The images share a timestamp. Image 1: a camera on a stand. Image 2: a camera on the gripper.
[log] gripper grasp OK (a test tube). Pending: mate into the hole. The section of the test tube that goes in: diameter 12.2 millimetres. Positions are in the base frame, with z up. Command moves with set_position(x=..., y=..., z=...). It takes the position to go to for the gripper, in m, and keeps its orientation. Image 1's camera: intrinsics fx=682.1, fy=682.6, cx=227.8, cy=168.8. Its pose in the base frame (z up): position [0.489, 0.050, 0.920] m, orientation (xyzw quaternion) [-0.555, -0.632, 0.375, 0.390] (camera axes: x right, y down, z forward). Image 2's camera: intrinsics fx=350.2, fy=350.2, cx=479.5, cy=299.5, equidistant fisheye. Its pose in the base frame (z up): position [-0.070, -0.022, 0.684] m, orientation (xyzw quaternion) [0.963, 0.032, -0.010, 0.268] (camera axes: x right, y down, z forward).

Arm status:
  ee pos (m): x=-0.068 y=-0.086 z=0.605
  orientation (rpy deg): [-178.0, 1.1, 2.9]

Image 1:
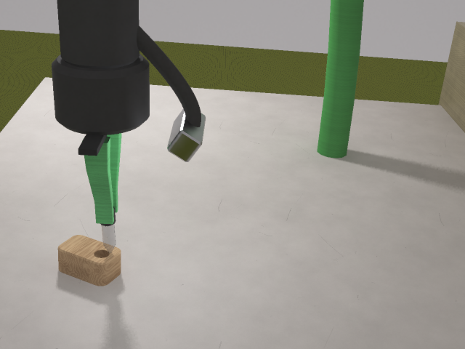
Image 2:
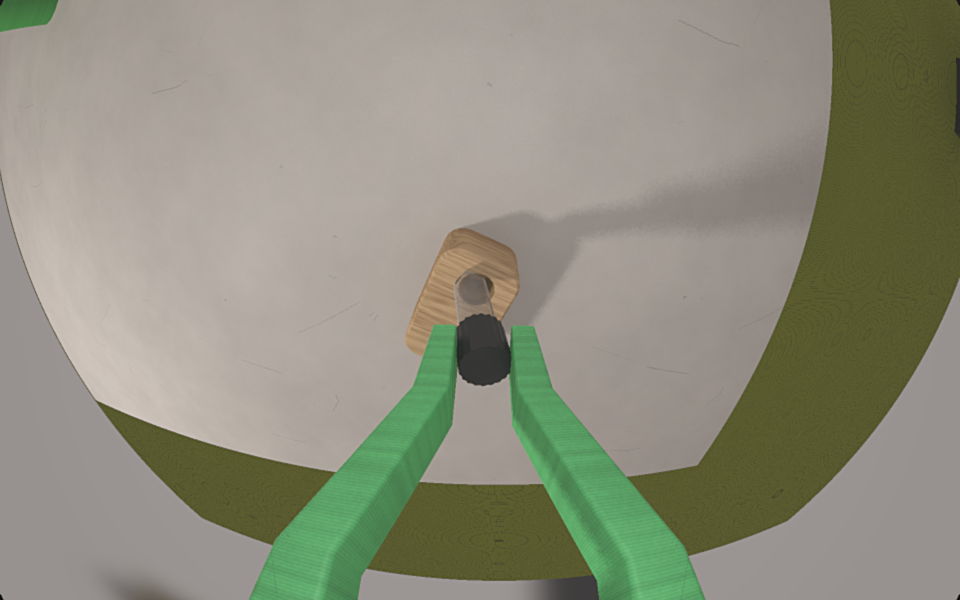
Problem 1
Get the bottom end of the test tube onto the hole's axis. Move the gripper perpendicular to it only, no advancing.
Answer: set_position(x=-0.064, y=-0.094, z=0.605)
